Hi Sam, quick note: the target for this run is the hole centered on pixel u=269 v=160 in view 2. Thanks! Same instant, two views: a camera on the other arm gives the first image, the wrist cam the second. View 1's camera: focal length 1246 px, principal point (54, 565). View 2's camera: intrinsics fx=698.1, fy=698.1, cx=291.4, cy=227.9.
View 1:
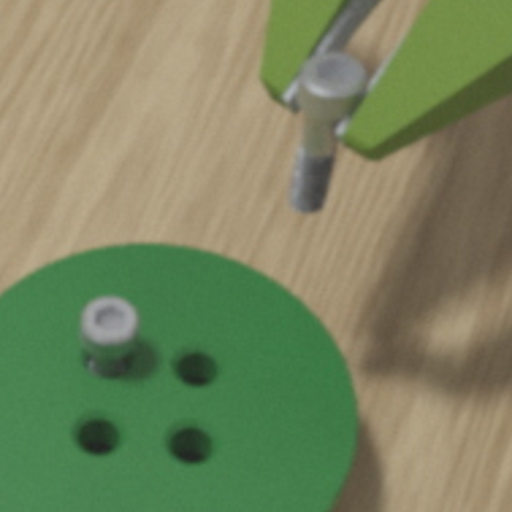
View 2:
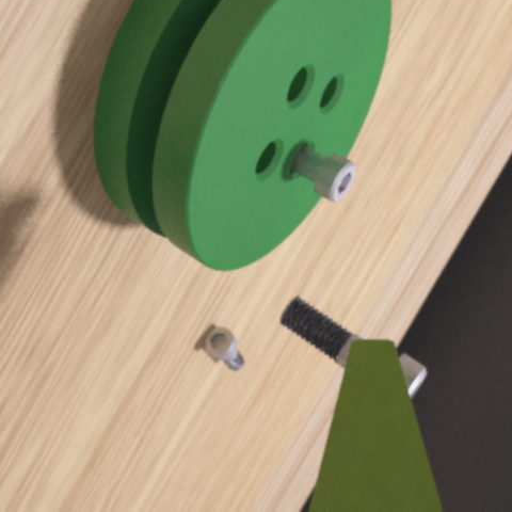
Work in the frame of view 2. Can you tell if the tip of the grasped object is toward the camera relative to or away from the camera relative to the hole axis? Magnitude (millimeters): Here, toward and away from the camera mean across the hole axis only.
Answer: 8 mm toward
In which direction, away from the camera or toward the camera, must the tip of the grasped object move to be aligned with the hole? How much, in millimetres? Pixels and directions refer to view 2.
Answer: 8 mm away
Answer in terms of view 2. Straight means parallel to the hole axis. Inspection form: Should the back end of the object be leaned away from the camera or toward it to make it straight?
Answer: The back end should be leaned 2° toward the camera.
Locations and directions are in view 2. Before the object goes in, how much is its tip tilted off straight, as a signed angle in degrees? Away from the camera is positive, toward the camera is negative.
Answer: -2°
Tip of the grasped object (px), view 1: (306, 201)
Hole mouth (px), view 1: (197, 365)
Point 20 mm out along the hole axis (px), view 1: (211, 288)
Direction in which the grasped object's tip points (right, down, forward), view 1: [0.03, 0.48, 0.87]
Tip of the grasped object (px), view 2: (288, 309)
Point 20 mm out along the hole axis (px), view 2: (357, 208)
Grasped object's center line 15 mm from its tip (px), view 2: (362, 359)
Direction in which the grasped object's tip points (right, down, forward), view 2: [-0.80, -0.51, 0.31]
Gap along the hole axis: 21 mm
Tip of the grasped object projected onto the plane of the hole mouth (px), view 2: (195, 249)
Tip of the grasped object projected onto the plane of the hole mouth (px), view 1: (285, 287)
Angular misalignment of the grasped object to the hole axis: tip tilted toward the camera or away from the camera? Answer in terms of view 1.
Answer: Toward
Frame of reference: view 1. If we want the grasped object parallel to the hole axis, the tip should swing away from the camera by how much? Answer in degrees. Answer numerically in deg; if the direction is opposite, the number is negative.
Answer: +3
